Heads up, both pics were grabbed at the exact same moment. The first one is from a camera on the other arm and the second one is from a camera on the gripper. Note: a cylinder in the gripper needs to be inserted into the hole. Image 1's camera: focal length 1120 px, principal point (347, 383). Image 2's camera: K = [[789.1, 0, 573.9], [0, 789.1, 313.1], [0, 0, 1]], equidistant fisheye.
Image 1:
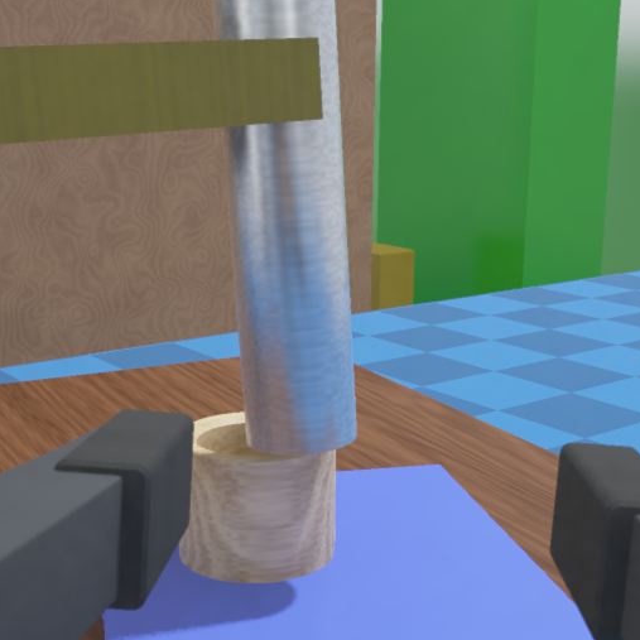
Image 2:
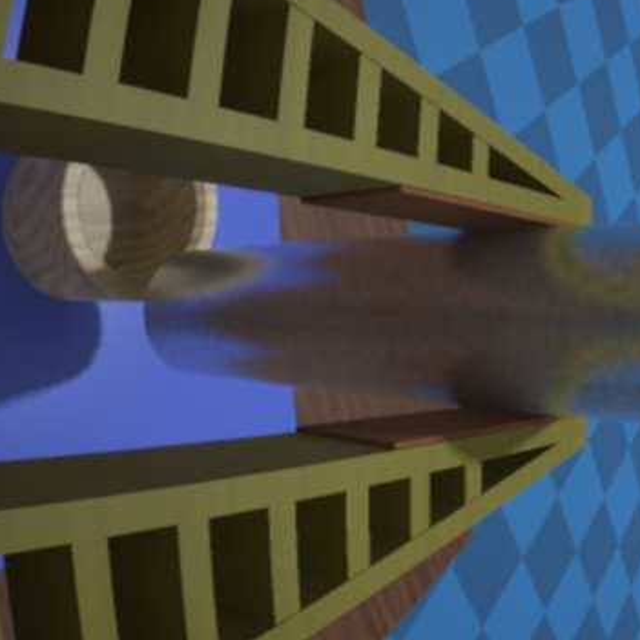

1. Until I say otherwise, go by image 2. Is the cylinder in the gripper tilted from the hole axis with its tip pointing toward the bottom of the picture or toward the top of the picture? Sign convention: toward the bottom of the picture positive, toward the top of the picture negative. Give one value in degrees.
1
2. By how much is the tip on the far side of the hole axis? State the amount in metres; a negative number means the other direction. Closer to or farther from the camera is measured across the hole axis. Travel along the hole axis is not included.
0.0070
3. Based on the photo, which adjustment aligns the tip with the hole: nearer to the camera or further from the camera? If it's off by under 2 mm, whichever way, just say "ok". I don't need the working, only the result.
Nearer
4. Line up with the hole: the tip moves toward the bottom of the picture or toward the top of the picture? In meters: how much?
Up, 0.0207 m
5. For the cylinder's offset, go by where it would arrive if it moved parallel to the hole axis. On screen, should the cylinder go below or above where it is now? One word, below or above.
above
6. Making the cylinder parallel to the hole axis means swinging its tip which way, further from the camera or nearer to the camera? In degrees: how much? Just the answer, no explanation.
Nearer, 4 degrees
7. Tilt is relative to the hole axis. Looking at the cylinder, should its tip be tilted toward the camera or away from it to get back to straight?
toward
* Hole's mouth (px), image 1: (256, 434)
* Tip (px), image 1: (301, 437)
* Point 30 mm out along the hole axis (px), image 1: (255, 304)
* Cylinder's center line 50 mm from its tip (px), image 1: (286, 197)
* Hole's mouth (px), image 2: (145, 203)
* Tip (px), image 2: (195, 312)
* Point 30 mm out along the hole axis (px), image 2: (245, 189)
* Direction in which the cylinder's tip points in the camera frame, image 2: [-0.87, -0.01, 0.50]
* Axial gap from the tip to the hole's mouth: 0.0056 m
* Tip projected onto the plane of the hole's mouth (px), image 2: (179, 311)
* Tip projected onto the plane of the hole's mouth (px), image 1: (301, 462)
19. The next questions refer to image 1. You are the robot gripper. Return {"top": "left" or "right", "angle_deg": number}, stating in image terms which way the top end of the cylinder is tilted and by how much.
{"top": "left", "angle_deg": 4}
